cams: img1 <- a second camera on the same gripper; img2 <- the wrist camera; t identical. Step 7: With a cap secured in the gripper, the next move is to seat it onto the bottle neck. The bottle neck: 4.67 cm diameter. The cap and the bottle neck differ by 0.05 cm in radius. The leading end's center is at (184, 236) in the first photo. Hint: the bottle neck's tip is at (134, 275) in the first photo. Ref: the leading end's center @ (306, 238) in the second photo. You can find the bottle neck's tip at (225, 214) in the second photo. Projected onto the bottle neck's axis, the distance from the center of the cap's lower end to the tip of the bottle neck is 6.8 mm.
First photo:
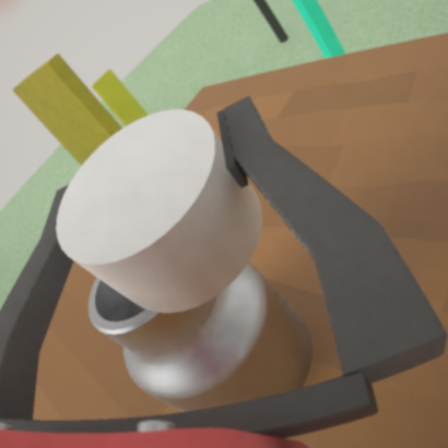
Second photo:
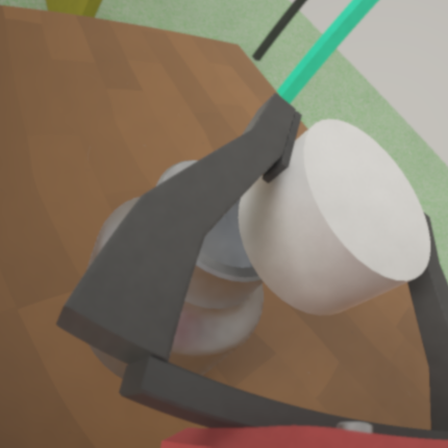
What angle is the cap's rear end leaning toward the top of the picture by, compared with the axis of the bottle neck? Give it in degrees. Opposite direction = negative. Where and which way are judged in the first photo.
-2
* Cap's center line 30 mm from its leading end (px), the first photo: (128, 179)
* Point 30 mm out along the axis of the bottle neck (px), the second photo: (277, 148)

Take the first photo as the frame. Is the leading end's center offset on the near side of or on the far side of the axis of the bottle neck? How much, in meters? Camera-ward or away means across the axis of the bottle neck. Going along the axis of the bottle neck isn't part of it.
Near side, 0.016 m

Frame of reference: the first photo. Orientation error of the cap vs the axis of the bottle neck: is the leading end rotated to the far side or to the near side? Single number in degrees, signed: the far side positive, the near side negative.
+10

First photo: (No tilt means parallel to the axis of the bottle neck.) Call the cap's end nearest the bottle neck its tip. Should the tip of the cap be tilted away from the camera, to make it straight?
No
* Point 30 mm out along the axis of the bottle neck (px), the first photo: (75, 223)
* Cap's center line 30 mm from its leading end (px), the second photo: (374, 195)

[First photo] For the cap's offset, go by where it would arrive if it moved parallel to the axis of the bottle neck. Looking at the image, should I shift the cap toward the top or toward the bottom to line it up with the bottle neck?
Shift it toward the bottom of the image.
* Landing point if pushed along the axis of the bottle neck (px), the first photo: (196, 248)
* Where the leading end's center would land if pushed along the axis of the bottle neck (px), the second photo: (294, 250)

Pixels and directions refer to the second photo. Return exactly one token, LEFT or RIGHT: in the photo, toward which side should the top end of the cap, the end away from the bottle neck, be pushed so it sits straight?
LEFT

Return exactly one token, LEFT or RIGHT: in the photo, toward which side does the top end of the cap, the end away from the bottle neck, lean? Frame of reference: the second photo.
RIGHT
